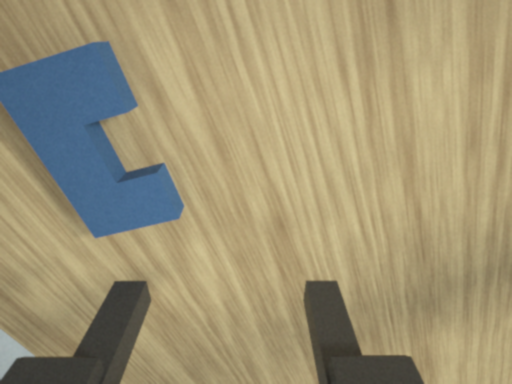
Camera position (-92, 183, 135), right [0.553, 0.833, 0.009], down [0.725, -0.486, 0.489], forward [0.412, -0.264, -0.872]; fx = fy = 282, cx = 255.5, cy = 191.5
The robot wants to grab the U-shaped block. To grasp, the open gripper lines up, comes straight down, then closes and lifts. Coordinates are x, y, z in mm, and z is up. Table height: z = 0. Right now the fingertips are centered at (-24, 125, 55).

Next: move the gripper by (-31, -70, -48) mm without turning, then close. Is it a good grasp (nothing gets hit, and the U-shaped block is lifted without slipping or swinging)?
No

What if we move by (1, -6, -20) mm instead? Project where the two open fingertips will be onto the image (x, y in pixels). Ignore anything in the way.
(155, 260) and (287, 260)

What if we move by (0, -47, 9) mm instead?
(60, 349) and (208, 348)

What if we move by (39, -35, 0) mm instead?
(155, 363) and (280, 362)

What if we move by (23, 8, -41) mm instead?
(213, 247) and (323, 247)
